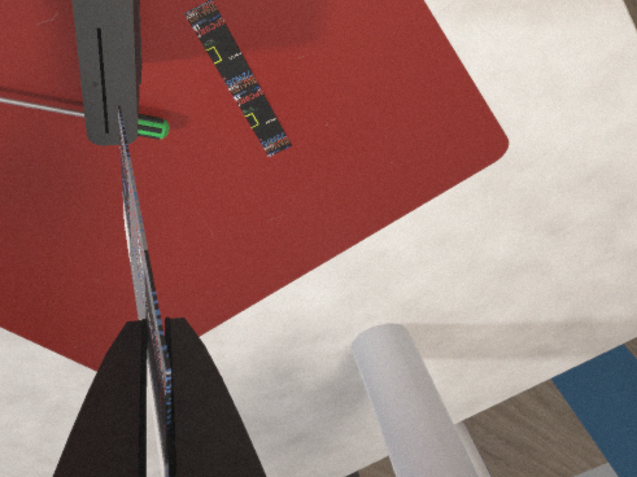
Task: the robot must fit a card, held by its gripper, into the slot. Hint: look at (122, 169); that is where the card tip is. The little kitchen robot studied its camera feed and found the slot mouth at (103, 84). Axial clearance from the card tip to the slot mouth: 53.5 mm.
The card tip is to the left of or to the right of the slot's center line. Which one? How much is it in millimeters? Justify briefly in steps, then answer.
Leading end at (122, 169), slot at (103, 84)
Gap along the axis ≈ 53.5 mm
Pushed straight in, it lands at (128, 89)
Its miss has a component of 25.6 px to the right
Scale that way ≈ 2.29 px/mm
Offset = 25.6 / 2.29 = 11.2 mm
Final answer: right, 11.2 mm
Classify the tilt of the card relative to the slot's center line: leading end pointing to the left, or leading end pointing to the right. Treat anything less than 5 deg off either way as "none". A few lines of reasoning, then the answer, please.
Leading end at (122, 169)
50 mm back along its center line: (142, 292)
If it were straight, that would be at (113, 296)
The difference has a component of 28.9 px to the right
At about 3.82 px/mm, that's 28.9 / 3.82 = 7.6 mm
Its tail end leans asin(7.6 / 50) = 9° that way, so its leading end points to the left
Final answer: left
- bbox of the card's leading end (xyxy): [117, 108, 126, 221]
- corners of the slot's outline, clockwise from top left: (96, 29), (100, 29), (108, 132), (105, 132)
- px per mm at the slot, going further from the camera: 1.9
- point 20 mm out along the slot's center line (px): (99, 109)
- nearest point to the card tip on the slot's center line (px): (90, 164)
